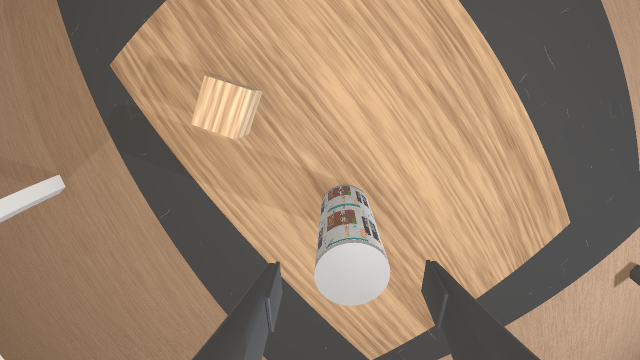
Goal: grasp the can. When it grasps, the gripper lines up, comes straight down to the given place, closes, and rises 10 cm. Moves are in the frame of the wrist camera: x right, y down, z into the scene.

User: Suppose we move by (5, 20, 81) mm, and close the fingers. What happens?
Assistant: It's held firmly, and lifts cleanly.
